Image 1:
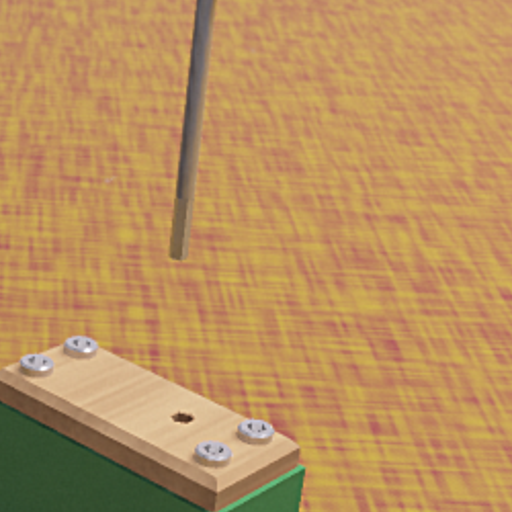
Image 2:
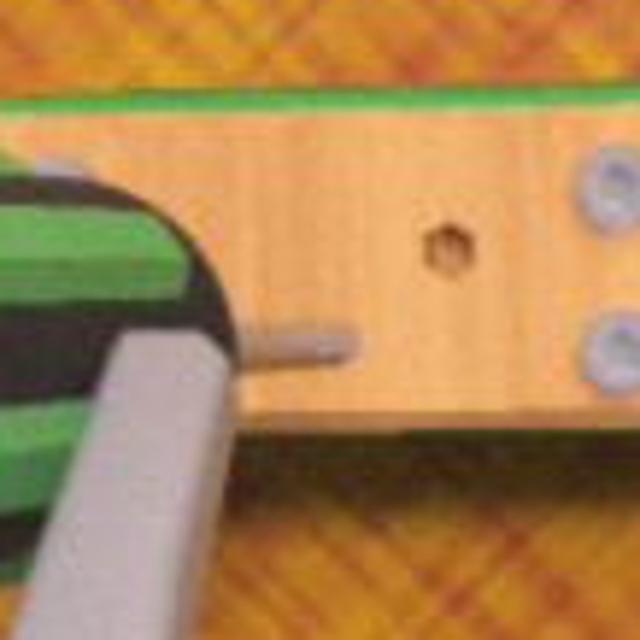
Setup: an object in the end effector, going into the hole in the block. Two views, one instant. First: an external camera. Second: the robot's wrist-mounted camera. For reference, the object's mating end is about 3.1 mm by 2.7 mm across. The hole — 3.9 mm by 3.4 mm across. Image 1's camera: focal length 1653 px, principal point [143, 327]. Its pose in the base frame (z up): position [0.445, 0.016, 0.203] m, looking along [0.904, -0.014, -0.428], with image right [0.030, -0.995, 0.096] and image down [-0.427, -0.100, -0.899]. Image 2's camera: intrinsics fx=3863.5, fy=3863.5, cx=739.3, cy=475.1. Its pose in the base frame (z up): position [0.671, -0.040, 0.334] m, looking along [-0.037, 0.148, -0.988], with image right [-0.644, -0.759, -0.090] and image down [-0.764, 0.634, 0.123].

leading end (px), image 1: [177, 258]
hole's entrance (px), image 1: [182, 417]
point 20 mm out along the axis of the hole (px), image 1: [195, 307]
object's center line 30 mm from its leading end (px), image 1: [198, 69]
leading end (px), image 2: [339, 340]
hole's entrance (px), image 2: [448, 251]
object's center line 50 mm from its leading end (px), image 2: [79, 360]
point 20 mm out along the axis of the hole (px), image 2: [396, 272]
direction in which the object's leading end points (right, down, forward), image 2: [0.15, -0.05, 0.99]
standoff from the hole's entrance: 28.8 mm
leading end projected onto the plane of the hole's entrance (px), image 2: [420, 303]
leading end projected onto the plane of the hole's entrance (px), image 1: [159, 418]
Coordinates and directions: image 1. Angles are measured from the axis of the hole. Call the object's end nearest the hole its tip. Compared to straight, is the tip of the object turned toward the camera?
Yes
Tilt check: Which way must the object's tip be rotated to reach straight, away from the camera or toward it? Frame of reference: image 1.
The tip must be rotated 5° away from the camera.
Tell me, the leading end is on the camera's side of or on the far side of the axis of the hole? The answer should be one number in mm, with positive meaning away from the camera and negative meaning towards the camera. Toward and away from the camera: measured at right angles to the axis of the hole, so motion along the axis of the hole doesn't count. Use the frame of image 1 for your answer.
-1.6
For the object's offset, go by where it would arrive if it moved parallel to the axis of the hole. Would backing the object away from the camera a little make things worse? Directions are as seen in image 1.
No
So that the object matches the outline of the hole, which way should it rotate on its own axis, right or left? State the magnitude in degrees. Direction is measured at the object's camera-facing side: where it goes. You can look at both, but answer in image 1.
Unclear from this view: somewhere between 10° left and 21° right. I'd look again from closer, or from another side.
